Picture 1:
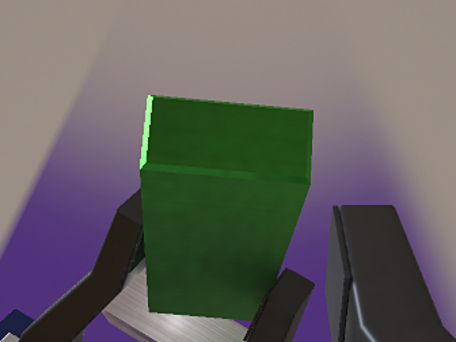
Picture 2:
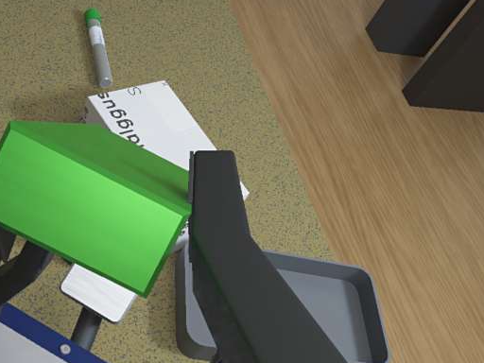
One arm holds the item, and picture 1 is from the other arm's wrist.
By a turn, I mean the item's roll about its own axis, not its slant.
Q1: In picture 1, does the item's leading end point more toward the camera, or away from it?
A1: Toward
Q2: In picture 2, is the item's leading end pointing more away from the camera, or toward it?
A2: Away
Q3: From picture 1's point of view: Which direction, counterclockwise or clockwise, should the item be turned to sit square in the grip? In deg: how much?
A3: Clockwise, 27 deg
